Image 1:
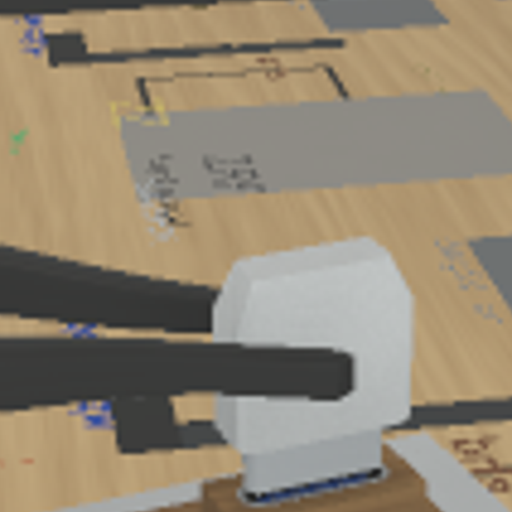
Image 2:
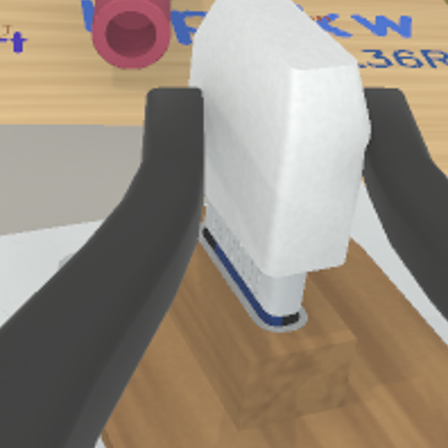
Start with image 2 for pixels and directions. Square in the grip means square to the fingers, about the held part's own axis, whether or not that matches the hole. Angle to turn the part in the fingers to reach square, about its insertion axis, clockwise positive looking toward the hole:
+22°
